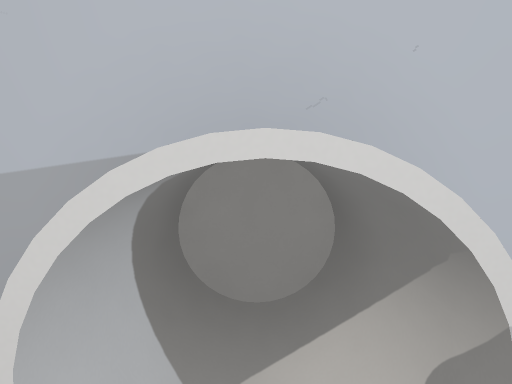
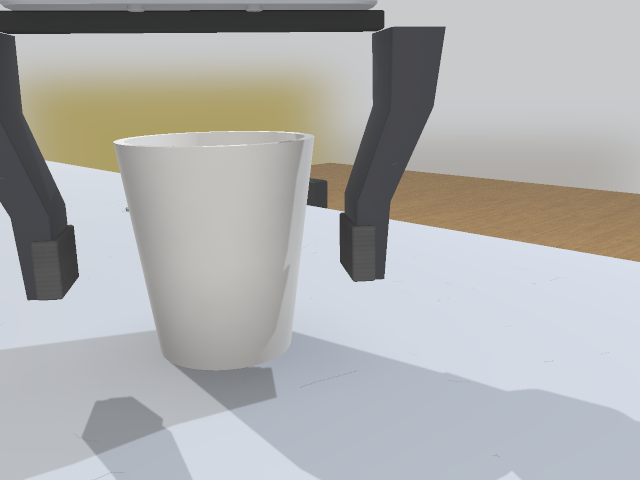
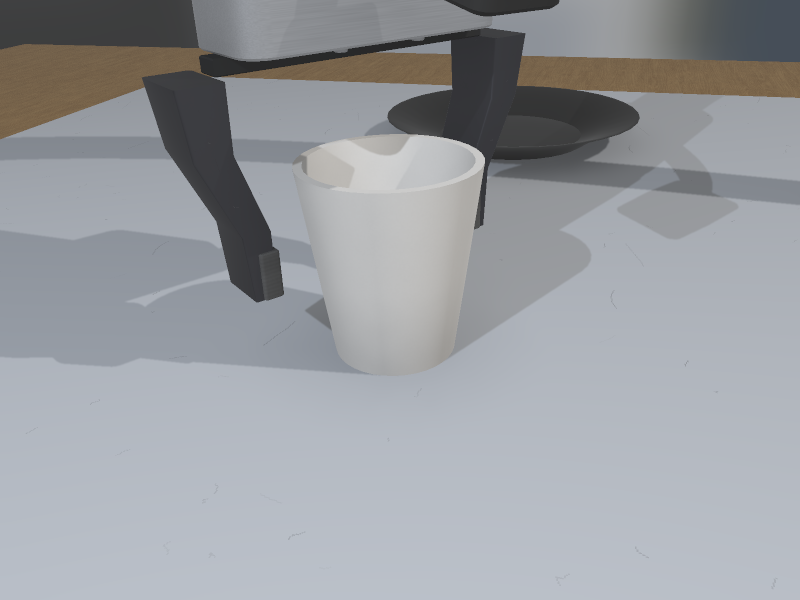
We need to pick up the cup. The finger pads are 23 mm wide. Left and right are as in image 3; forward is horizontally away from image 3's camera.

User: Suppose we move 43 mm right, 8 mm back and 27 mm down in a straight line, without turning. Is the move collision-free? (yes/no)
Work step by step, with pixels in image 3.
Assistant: Path of the gripper's tip: [366, 251] to [466, 311]
Height above the table: 34 mm to 7 mm
After 23 mm, a finger hits the cup at [322, 276].
Answer: no
